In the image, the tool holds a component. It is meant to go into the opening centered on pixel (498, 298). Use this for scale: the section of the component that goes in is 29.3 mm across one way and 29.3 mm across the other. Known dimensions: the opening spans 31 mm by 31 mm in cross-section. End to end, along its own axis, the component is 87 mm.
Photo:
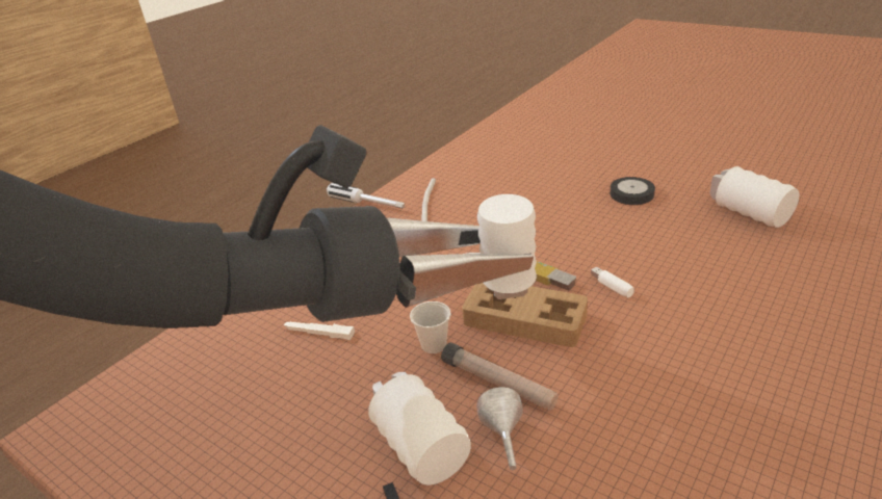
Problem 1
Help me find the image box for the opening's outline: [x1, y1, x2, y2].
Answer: [478, 286, 517, 310]

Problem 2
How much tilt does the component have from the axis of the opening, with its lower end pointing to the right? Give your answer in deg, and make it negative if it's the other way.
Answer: 0

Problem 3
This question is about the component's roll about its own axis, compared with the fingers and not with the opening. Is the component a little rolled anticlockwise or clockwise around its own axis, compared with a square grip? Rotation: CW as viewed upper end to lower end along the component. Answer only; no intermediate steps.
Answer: clockwise

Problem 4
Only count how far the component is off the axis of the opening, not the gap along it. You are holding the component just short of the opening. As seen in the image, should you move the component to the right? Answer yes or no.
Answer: No

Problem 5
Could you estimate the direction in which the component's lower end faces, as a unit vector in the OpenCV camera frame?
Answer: [0.09, 0.82, 0.57]

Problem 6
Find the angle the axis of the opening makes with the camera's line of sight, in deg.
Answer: 52

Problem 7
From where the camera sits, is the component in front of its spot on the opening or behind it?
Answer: in front

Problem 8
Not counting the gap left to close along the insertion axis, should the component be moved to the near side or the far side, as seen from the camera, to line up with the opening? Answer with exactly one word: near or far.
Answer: far

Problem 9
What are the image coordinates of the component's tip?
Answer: [509, 290]

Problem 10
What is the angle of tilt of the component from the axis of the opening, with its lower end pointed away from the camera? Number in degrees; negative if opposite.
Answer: +1

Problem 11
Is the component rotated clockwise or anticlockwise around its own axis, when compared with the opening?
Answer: anticlockwise

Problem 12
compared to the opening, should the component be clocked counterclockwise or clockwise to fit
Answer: clockwise

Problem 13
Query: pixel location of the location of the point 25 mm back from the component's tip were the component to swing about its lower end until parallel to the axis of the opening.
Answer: [508, 267]

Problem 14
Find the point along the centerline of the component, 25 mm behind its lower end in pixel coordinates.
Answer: [508, 268]

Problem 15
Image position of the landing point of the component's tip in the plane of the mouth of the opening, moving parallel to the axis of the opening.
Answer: [509, 313]
